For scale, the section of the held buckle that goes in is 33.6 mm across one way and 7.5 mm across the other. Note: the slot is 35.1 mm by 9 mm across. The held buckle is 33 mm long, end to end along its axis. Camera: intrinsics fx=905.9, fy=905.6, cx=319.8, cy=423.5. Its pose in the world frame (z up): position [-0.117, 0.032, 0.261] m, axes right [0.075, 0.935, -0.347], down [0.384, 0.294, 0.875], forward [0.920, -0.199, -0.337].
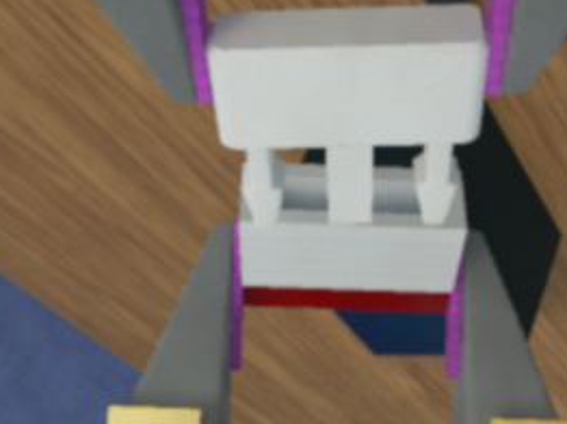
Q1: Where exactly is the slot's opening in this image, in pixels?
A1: [352, 195]
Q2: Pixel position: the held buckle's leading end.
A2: [350, 209]
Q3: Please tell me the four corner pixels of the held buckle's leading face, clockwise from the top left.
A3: [258, 195], [441, 190], [444, 223], [256, 227]
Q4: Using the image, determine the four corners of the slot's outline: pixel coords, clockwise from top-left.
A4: [261, 175], [443, 182], [446, 215], [259, 208]
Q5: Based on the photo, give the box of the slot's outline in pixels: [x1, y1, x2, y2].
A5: [259, 175, 446, 215]
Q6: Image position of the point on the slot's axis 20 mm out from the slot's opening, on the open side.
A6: [360, 107]
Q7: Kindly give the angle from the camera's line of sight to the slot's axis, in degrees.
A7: 47
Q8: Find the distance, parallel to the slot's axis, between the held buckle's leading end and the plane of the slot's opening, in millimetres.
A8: 15.7 mm
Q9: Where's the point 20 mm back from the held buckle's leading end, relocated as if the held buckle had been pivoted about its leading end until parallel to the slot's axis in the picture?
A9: [359, 106]
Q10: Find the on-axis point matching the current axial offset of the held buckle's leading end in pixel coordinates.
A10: [358, 127]
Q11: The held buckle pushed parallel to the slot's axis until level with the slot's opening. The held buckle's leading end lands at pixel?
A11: [344, 275]
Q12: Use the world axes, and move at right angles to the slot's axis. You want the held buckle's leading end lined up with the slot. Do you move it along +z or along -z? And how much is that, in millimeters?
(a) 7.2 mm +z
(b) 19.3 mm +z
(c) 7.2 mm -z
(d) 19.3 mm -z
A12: d
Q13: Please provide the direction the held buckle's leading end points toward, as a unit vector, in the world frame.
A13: [0.98, 0.03, 0.18]
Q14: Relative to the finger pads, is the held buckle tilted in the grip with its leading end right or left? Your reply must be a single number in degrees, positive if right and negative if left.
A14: 0
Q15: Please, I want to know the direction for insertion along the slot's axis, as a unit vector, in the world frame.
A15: [0.98, -0.04, 0.21]
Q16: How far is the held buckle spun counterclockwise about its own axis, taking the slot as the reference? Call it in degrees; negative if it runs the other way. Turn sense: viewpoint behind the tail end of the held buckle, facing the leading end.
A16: 0
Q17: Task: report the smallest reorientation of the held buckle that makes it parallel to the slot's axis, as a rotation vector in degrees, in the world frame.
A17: [1, -2, -4]
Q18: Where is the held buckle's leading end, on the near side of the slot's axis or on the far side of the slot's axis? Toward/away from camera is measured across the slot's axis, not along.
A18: near side
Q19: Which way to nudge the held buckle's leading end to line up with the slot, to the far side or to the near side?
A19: far side
